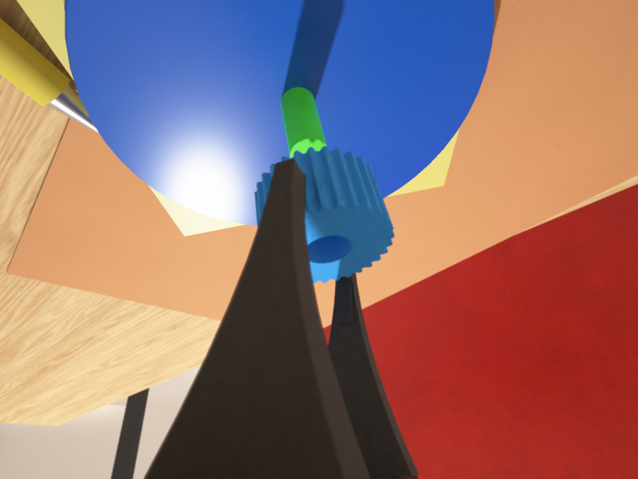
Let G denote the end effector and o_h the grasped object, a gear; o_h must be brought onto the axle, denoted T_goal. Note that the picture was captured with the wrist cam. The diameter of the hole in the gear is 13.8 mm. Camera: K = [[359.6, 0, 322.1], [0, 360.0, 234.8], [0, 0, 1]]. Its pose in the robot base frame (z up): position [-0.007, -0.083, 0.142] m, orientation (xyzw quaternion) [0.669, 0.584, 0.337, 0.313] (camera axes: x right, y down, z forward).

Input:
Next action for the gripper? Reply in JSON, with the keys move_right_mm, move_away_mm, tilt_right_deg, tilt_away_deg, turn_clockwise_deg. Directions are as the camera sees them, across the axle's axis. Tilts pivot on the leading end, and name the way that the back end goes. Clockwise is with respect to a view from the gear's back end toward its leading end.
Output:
{"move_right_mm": 0.7, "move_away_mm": 1.1, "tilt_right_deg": 0, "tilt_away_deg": 0, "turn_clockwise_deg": 0}

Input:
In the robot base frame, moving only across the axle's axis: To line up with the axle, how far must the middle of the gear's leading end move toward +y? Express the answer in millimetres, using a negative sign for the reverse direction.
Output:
0.7

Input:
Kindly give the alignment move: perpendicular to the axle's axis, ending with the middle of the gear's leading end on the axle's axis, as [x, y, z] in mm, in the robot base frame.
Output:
[1.1, 0.7, -0.1]

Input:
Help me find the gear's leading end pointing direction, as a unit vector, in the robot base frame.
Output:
[0.00, -0.08, -1.00]

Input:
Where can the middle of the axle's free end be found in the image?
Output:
[309, 154]

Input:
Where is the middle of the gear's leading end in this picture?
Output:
[315, 193]

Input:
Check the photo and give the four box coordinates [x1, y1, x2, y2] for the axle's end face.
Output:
[290, 138, 328, 168]

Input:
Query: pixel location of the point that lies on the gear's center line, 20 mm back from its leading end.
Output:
[327, 246]

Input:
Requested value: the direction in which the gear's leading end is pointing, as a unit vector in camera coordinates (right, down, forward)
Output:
[-0.17, -0.80, 0.57]

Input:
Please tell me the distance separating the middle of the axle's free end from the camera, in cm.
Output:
12.8 cm

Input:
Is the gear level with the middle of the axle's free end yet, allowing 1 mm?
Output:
no

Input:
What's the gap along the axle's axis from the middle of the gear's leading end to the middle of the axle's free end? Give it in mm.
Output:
19.6 mm

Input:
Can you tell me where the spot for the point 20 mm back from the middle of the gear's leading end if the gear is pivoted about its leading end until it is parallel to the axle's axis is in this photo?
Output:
[327, 245]

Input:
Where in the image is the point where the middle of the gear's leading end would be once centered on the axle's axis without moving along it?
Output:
[318, 195]

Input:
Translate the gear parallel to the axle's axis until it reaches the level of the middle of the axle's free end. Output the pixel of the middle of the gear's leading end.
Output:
[306, 152]
